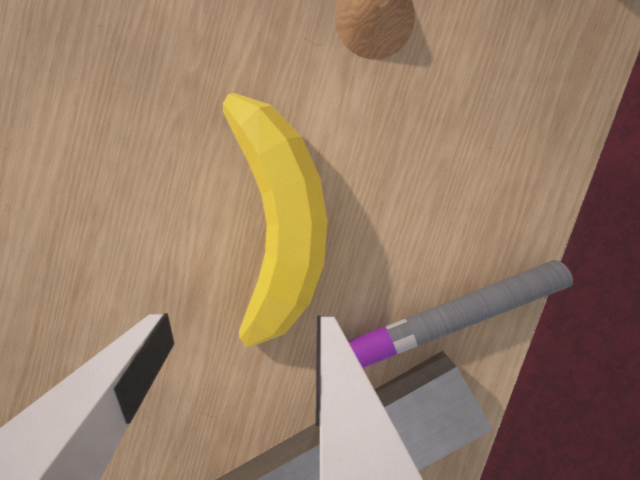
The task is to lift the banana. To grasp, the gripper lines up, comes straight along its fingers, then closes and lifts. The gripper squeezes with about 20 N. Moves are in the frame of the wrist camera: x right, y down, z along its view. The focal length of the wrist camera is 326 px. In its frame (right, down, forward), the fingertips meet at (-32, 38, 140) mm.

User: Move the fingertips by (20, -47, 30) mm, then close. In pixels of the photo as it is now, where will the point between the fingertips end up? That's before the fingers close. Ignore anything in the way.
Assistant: (295, 223)

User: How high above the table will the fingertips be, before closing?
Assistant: 14 mm

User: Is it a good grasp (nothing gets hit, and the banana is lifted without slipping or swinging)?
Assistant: Yes

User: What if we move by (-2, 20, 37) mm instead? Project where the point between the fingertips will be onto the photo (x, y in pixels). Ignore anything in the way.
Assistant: (256, 347)

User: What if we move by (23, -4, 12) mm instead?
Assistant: (299, 314)

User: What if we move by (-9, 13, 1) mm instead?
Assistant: (224, 359)

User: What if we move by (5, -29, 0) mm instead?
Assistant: (256, 262)

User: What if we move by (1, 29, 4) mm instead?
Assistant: (247, 392)

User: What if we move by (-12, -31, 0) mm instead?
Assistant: (217, 257)
